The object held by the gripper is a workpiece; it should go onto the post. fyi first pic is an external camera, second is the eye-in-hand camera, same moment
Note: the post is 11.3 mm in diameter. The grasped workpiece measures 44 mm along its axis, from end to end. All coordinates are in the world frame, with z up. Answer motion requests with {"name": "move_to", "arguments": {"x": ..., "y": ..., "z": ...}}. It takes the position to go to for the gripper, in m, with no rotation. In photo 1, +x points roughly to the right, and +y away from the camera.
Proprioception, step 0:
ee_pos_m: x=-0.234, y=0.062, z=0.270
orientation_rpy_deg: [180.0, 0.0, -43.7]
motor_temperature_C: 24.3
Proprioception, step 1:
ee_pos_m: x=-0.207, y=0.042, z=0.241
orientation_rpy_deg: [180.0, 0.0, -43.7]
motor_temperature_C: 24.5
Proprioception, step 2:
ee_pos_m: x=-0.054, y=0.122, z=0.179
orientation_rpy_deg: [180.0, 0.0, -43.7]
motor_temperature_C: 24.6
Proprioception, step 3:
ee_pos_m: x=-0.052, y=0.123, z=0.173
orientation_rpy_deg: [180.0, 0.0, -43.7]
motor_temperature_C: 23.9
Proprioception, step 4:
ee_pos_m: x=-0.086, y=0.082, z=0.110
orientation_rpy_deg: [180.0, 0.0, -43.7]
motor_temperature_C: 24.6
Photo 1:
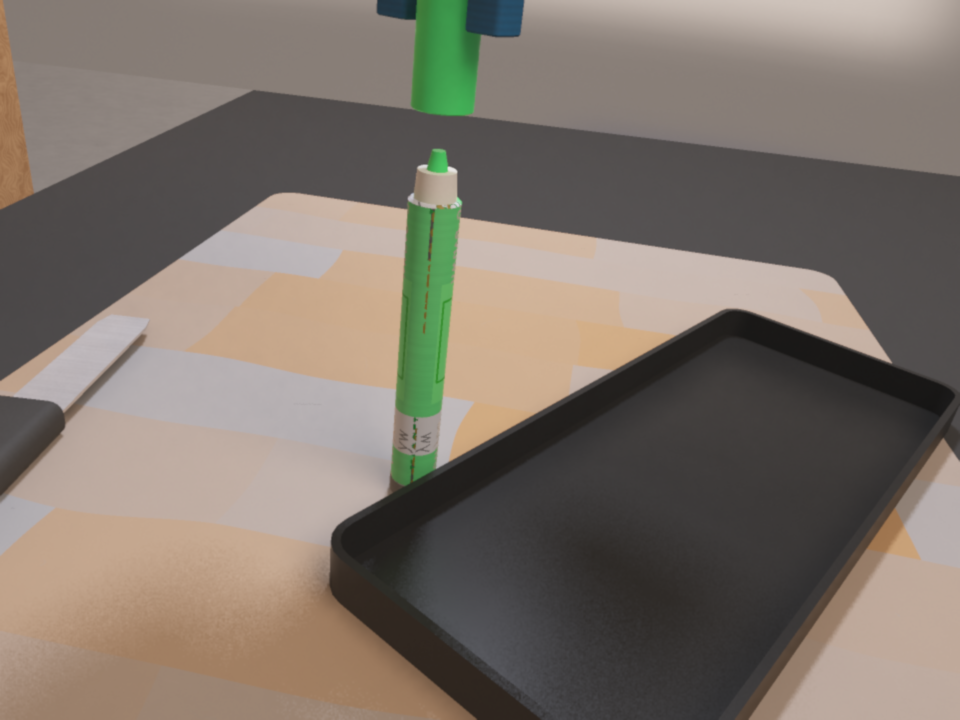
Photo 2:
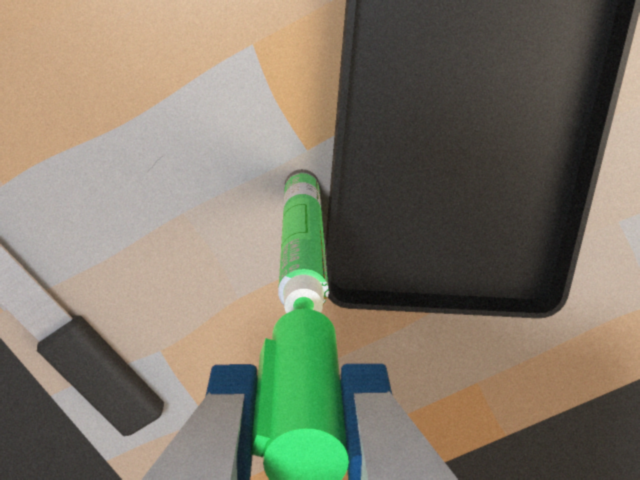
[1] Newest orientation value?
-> [180.0, 0.0, -43.7]

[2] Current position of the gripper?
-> x=-0.086, y=0.082, z=0.110

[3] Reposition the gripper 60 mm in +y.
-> {"name": "move_to", "arguments": {"x": -0.086, "y": 0.142, "z": 0.110}}
